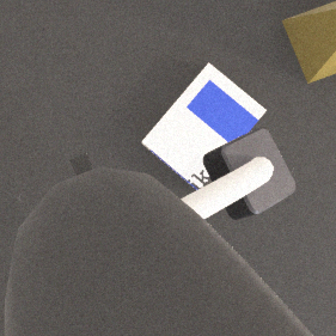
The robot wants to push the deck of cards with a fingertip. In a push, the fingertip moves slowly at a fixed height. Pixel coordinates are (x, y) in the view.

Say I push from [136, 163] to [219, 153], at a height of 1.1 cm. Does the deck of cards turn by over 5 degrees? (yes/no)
yes
